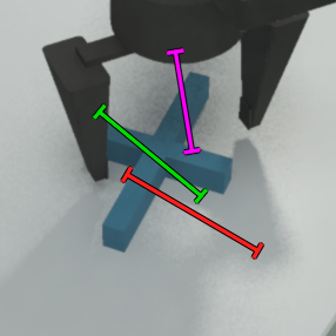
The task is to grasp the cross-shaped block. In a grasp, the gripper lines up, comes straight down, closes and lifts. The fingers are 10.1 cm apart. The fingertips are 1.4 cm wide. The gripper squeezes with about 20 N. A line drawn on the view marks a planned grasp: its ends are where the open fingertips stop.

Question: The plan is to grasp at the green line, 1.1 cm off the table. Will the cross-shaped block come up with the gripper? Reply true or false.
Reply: true
